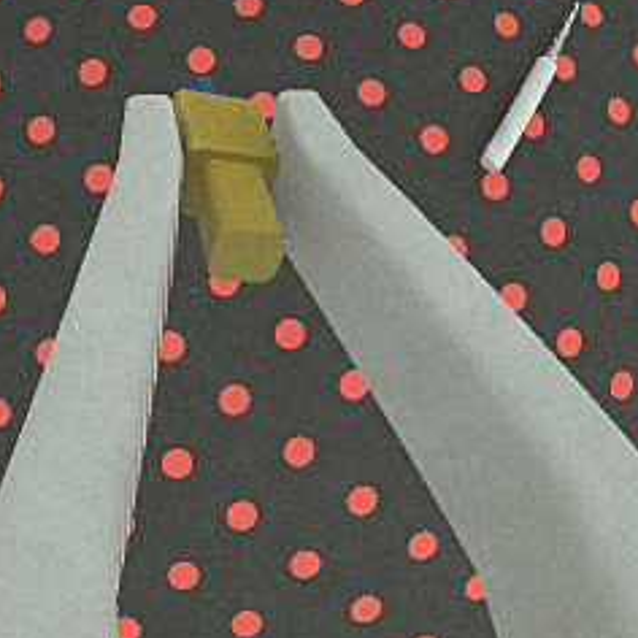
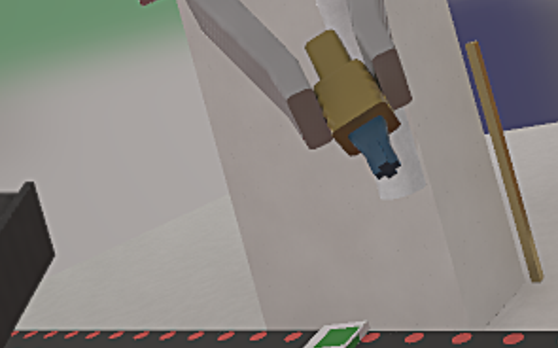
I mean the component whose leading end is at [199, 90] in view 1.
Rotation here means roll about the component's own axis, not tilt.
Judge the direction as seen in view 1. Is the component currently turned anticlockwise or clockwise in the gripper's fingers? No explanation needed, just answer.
Clockwise
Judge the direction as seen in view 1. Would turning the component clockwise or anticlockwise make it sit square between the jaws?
Anticlockwise
